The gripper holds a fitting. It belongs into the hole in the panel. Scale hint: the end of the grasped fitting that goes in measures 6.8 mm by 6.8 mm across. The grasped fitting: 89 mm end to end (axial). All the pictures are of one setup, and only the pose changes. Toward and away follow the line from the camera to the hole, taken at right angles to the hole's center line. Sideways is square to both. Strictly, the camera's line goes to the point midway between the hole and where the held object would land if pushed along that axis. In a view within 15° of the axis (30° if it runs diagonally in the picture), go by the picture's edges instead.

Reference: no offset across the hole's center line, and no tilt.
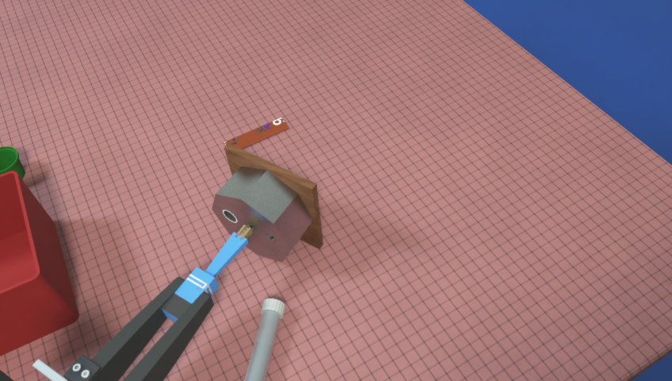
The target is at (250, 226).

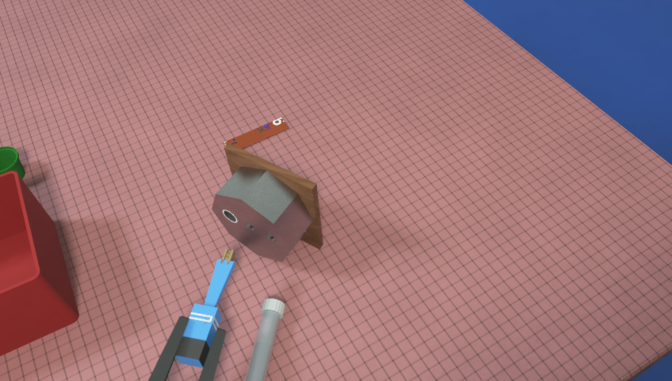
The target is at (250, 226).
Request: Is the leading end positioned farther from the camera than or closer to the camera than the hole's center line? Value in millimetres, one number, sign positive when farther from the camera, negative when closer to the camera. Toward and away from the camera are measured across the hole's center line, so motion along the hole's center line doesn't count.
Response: 1
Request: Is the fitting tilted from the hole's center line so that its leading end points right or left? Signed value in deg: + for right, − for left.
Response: -17

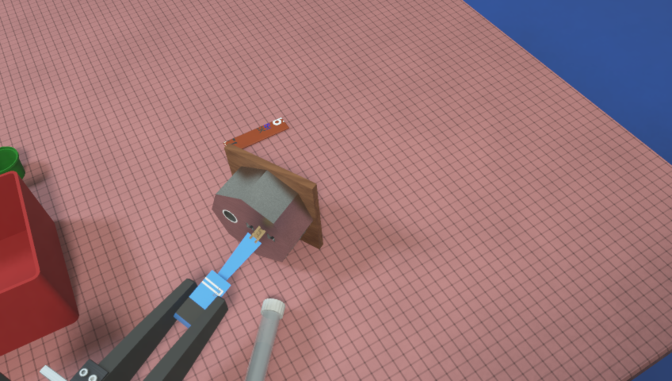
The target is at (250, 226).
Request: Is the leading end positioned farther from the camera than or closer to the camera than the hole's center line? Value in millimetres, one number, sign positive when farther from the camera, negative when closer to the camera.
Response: -16
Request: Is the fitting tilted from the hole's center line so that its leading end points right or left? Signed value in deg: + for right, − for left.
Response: 0

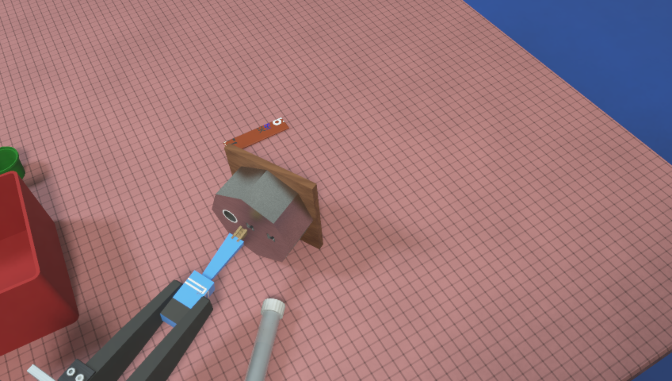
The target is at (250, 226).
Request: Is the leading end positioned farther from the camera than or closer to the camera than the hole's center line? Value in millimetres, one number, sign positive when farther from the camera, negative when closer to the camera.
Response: -3
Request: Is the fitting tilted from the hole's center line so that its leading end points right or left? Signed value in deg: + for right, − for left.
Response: -2

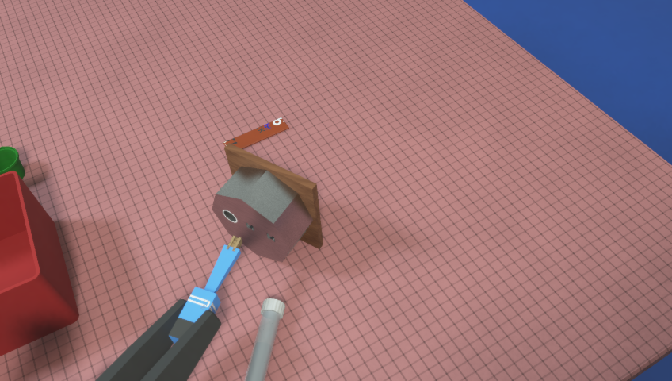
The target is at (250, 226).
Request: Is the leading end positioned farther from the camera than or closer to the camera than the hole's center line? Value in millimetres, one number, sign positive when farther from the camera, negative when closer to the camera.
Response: -2
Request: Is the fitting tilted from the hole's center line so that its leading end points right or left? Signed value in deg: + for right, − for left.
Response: -11

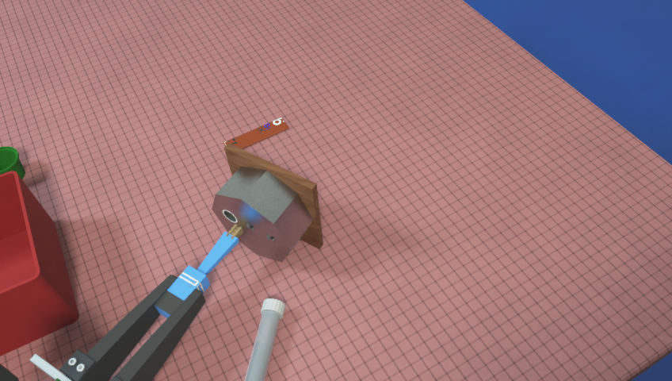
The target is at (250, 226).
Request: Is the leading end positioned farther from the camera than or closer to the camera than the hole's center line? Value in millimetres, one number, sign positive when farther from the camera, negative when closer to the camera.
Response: 16
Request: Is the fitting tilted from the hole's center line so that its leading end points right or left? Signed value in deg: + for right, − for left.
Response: 0

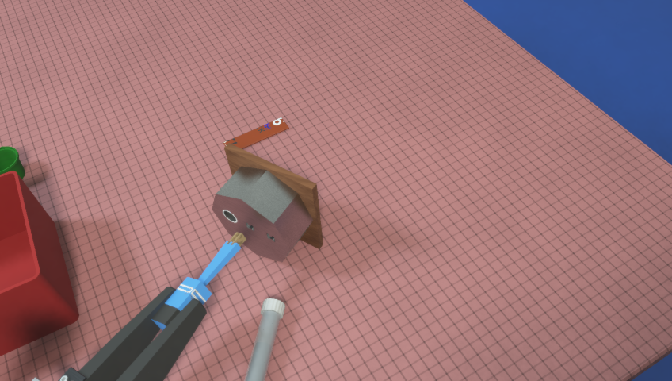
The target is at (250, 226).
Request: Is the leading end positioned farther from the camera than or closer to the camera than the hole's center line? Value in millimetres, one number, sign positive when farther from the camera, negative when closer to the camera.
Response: -4
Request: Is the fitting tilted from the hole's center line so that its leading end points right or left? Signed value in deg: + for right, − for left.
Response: 0

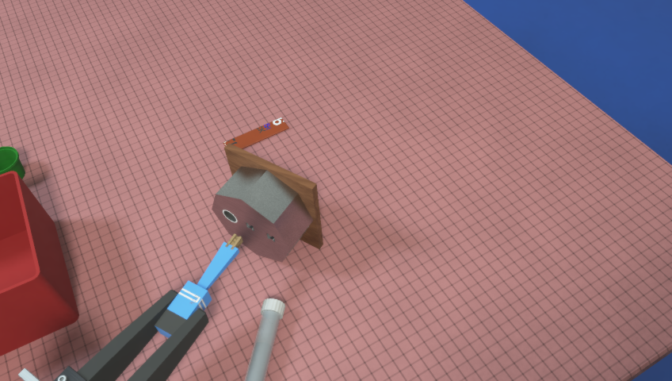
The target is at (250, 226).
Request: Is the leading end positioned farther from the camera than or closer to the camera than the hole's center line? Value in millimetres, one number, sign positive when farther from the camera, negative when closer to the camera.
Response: -3
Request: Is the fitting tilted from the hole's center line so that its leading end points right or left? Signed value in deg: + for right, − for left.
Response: -4
